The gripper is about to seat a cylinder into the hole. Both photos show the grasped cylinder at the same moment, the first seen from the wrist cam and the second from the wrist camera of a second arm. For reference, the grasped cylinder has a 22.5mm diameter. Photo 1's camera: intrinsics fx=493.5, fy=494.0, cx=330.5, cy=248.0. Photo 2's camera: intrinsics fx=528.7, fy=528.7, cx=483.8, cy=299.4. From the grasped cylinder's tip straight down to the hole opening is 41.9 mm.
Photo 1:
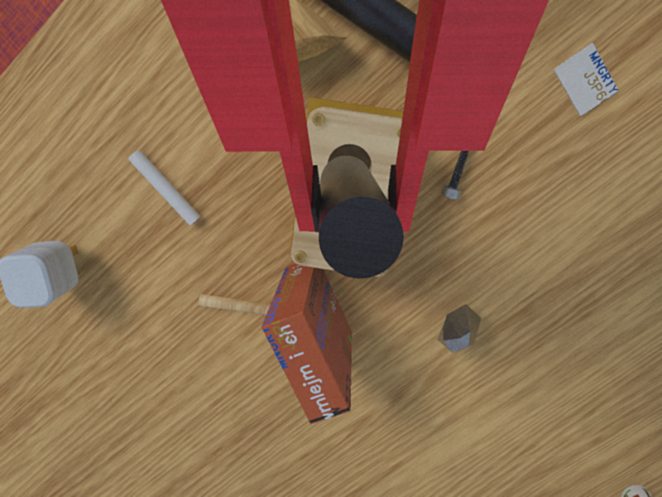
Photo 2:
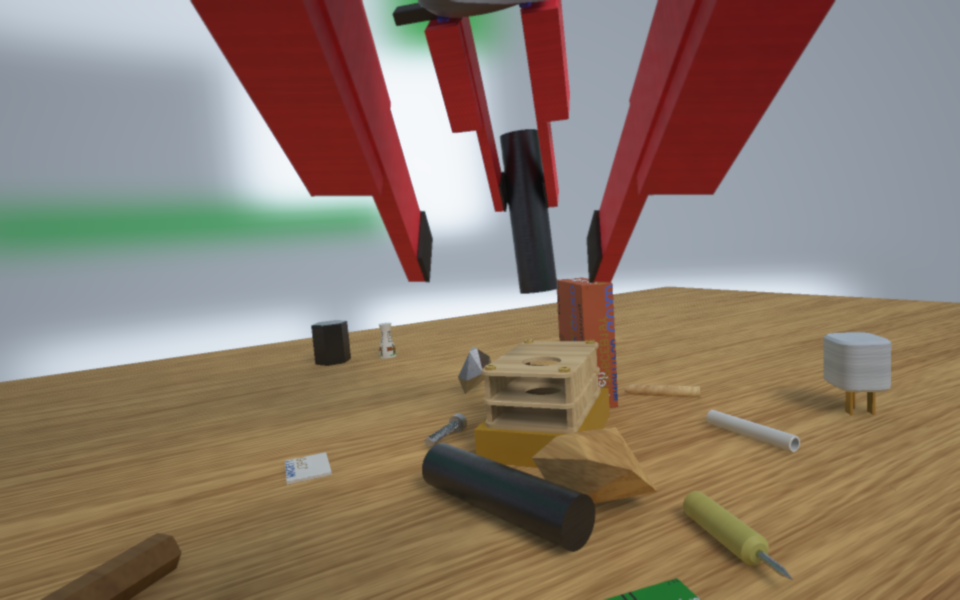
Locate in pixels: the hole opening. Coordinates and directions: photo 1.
(349, 166)

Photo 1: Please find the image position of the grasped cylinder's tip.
(345, 181)

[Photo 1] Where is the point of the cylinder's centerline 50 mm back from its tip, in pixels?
(352, 206)

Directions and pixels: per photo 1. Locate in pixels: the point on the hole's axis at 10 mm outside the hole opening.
(349, 169)

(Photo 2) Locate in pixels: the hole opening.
(541, 361)

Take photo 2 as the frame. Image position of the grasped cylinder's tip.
(538, 290)

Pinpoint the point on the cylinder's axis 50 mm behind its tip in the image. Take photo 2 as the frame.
(527, 205)

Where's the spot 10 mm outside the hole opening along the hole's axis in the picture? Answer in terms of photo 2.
(540, 344)

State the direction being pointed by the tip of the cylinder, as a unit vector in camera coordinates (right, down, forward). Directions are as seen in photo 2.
[0.14, 0.99, 0.10]

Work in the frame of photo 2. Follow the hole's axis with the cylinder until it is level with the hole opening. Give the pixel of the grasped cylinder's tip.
(543, 360)

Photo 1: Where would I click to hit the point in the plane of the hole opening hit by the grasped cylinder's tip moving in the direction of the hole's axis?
(347, 167)

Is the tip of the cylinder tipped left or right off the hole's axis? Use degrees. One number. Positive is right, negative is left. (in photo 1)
-4

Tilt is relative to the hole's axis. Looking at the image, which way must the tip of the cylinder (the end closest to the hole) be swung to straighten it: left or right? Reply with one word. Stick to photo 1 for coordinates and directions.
right

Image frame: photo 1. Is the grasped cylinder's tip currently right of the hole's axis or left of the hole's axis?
left

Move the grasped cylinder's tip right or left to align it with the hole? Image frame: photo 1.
right
